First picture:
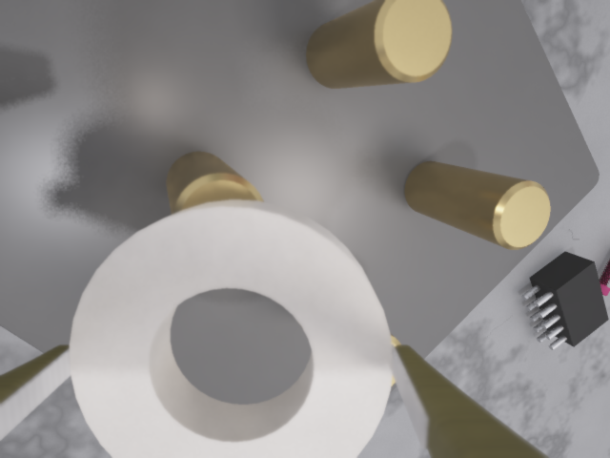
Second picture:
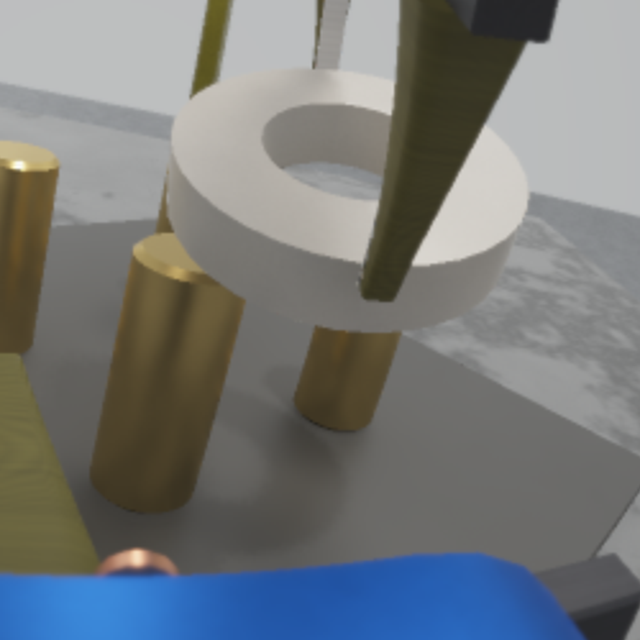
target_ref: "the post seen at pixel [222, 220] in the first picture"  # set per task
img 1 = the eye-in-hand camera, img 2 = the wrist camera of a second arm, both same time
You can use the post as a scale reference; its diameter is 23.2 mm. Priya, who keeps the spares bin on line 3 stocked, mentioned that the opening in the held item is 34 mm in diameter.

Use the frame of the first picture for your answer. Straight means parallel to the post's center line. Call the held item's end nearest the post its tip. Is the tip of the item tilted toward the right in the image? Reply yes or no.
yes
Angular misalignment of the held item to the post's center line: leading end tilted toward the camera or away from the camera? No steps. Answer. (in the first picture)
away
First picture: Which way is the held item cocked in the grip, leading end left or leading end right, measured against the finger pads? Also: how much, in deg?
0°
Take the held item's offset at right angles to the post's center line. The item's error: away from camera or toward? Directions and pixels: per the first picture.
Away from the camera.
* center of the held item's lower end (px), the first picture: (241, 339)
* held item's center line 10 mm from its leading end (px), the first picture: (234, 358)
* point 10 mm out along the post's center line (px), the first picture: (228, 231)
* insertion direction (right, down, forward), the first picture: [-0.32, -0.26, 0.91]
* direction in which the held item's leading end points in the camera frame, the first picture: [0.00, -0.17, 0.99]
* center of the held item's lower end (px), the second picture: (340, 210)
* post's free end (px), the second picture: (194, 252)
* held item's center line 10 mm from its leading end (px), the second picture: (349, 165)
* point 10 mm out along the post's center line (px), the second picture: (205, 202)
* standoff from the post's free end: 12.7 mm
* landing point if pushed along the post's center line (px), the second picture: (324, 272)
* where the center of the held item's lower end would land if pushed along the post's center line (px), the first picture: (232, 315)
